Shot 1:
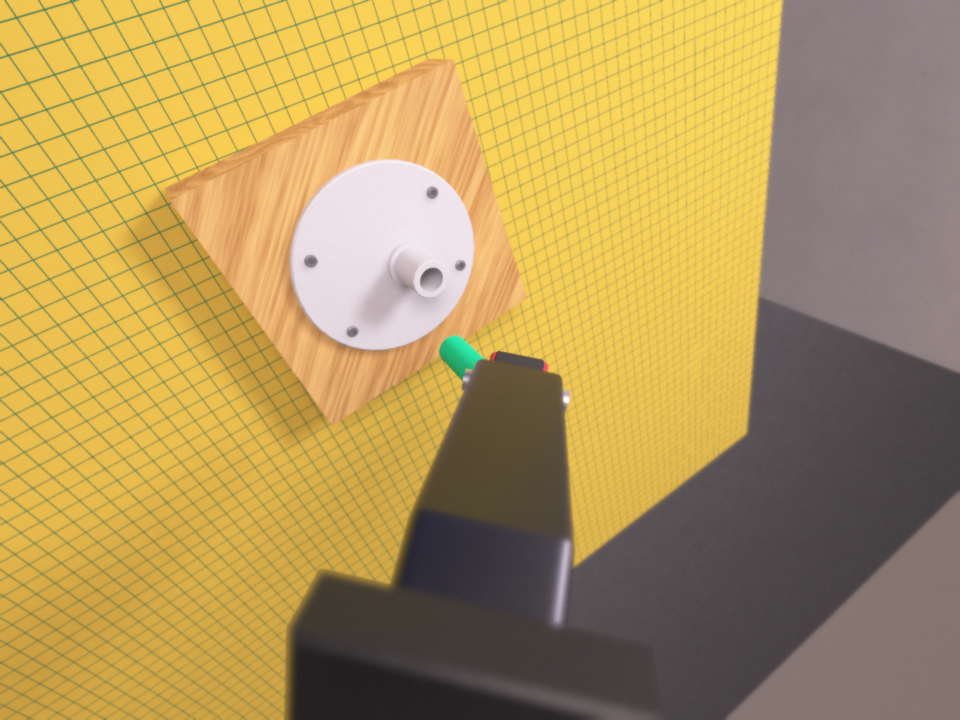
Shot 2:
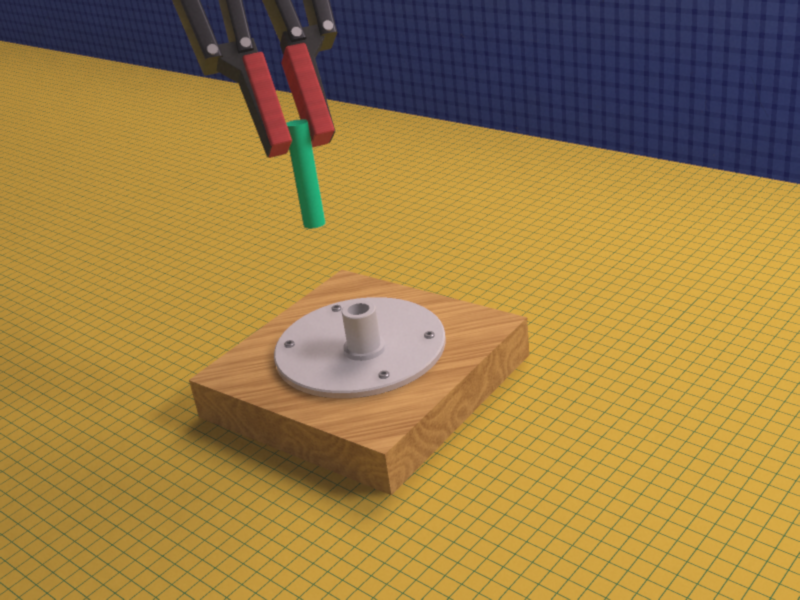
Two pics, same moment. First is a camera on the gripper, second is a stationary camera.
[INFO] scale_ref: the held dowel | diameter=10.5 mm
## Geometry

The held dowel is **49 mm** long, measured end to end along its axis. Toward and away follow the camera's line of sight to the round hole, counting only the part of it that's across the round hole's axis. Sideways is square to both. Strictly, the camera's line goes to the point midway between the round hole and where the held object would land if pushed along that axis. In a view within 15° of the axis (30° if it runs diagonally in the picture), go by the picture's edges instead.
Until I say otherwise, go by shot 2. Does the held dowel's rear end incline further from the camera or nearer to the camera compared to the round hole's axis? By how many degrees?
5° further
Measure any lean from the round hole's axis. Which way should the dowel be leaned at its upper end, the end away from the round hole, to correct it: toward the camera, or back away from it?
Toward the camera
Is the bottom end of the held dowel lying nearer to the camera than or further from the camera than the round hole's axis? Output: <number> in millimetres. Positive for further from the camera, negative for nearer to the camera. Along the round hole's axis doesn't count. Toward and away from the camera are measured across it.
8.7
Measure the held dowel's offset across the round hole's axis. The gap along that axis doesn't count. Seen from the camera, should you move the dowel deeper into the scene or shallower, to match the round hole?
Shallower
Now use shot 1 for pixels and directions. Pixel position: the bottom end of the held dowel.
(452, 349)
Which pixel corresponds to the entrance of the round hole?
(431, 279)
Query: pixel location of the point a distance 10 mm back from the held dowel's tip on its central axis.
(464, 360)
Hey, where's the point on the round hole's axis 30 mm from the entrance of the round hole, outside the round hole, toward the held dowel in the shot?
(466, 305)
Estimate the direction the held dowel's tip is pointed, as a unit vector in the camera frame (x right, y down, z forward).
[-0.44, -0.42, 0.79]
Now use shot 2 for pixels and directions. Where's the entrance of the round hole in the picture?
(358, 309)
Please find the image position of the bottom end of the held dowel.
(314, 224)
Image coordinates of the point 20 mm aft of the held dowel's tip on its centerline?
(307, 183)
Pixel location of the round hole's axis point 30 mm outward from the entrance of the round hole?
(349, 254)
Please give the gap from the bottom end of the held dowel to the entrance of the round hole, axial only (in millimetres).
43.8
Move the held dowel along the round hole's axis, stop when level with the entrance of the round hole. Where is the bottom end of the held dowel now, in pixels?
(328, 304)
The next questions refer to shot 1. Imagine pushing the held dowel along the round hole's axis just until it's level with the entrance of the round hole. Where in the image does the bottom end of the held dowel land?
(402, 305)
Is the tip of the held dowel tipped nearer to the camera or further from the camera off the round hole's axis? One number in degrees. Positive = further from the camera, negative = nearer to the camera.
5
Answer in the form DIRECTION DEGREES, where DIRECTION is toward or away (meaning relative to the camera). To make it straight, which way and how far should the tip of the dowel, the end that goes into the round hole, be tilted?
toward 5
